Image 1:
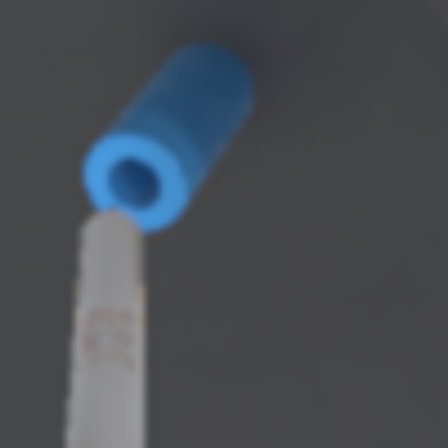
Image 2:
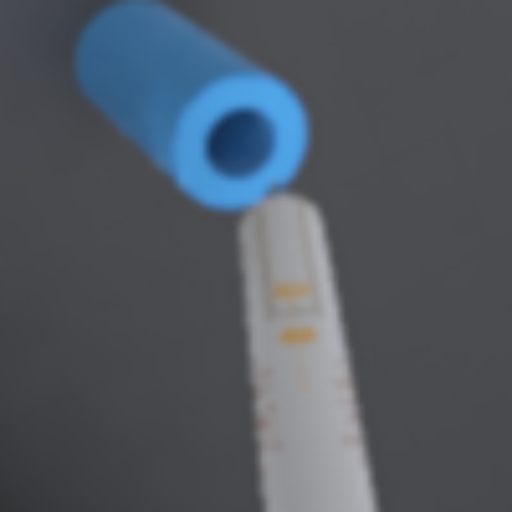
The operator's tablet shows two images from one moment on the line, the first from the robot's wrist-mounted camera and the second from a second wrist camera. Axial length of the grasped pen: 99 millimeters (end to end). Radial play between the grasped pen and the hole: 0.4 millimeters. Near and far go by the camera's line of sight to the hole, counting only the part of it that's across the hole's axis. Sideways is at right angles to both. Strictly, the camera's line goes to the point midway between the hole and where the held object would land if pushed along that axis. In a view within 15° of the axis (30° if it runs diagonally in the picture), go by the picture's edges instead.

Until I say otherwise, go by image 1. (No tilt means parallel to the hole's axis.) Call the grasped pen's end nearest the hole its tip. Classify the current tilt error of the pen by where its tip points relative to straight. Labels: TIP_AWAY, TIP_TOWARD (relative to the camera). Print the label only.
TIP_AWAY
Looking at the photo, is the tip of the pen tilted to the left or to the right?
To the left.
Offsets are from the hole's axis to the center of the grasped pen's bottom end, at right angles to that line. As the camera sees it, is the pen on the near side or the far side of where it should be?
the near side
